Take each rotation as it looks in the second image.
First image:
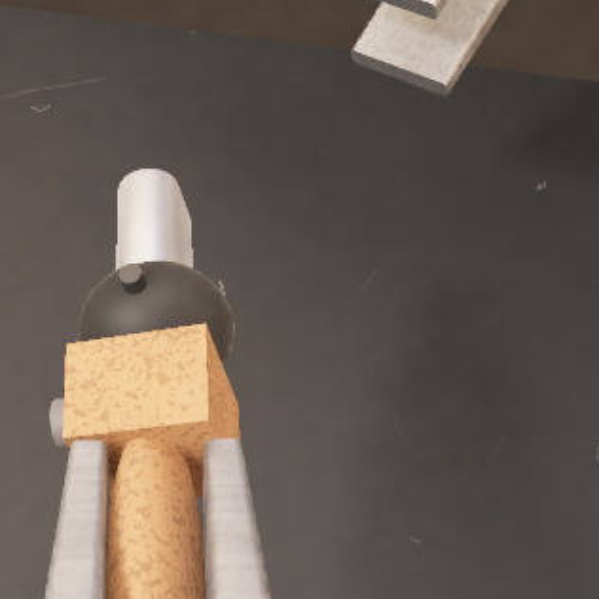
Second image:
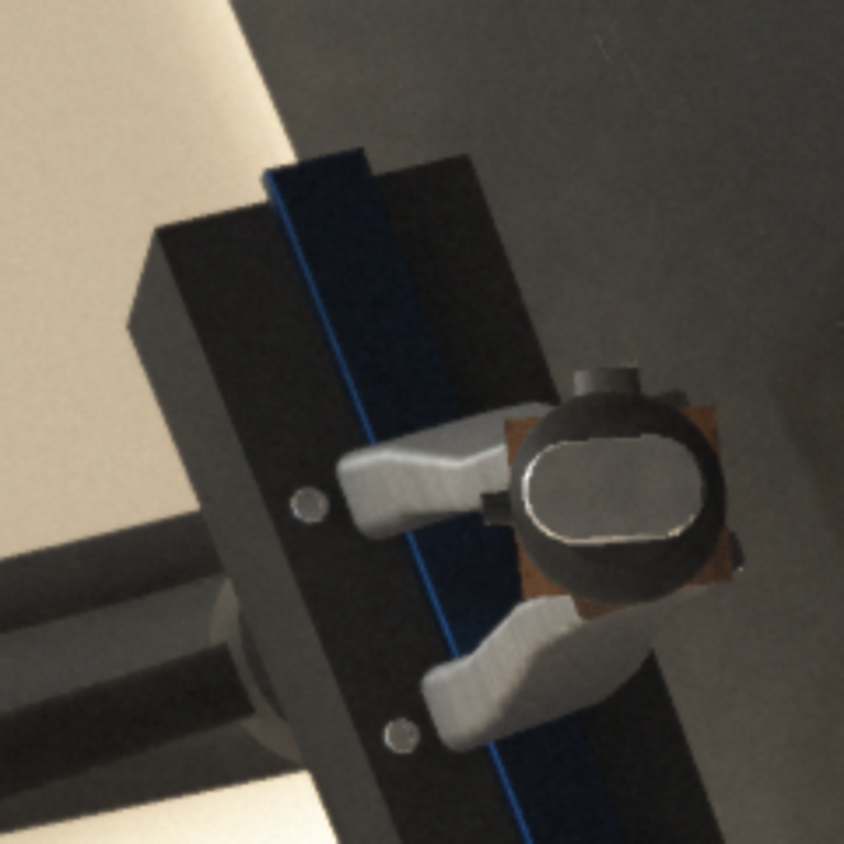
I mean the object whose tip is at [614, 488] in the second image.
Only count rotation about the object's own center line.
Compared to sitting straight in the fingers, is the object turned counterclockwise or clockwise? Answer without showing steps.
clockwise
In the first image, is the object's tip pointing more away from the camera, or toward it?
away
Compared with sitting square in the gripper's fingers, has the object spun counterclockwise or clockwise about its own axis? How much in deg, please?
14° clockwise
